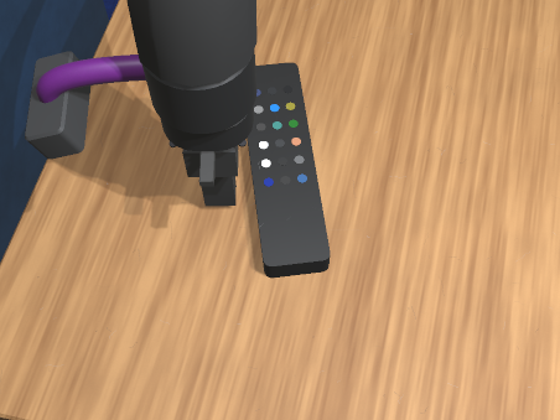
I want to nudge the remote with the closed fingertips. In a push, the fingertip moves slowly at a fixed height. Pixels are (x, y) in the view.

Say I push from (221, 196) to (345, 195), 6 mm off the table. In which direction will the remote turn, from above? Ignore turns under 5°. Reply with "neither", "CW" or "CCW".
CCW
